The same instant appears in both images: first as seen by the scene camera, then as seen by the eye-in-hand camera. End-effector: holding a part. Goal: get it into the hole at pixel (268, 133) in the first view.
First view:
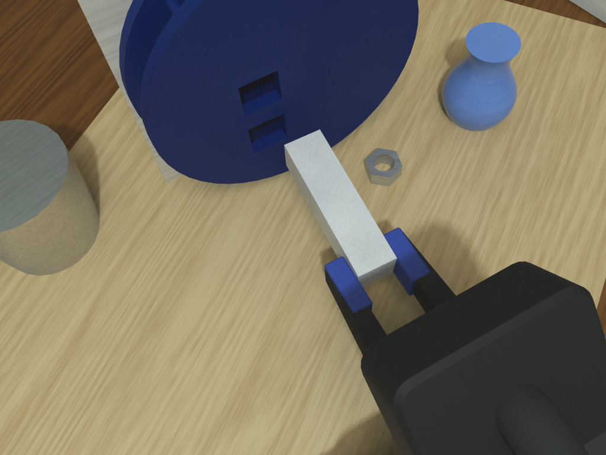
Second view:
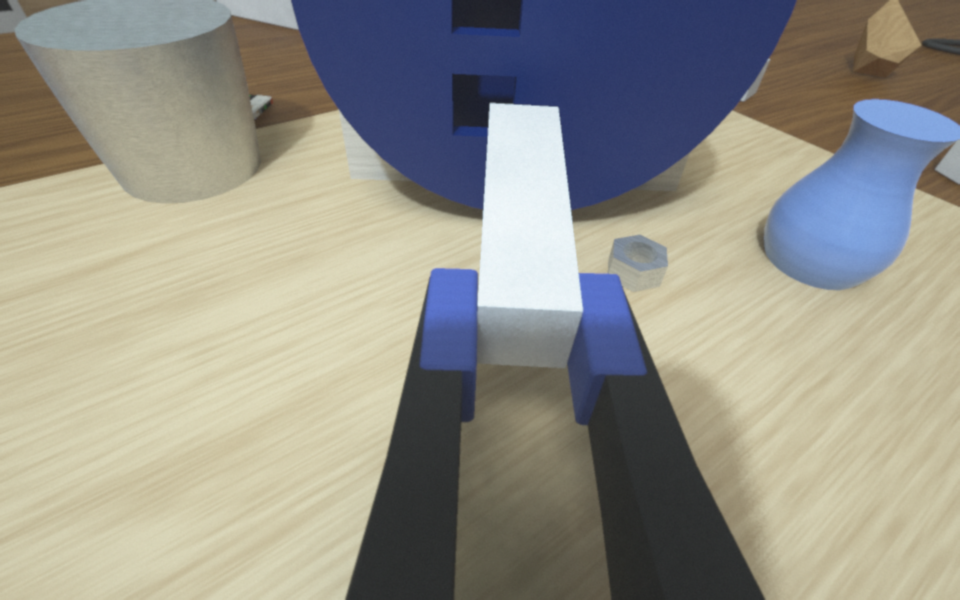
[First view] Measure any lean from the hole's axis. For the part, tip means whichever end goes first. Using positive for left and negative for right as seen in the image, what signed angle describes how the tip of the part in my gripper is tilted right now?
-3°
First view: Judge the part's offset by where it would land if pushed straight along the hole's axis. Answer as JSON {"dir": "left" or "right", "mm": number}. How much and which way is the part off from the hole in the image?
{"dir": "right", "mm": 9.4}
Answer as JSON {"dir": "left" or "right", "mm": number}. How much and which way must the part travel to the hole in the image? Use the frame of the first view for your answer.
{"dir": "left", "mm": 9.4}
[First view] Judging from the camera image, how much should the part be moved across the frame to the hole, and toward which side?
9.4 mm toward the left
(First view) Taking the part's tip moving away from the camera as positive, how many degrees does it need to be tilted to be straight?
4°
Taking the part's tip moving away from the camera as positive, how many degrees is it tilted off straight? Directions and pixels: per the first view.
-4°
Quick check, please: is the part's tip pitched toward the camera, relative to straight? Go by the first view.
Yes
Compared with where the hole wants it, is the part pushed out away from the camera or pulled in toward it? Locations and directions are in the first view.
Pushed out
